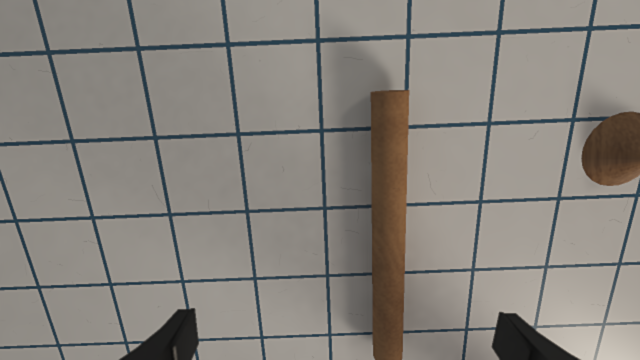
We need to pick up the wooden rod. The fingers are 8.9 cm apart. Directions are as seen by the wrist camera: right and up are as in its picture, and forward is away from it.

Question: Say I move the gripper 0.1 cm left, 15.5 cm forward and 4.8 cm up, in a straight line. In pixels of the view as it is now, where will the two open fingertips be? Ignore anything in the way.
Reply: (270, 173) and (387, 175)

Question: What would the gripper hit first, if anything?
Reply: The wooden rod
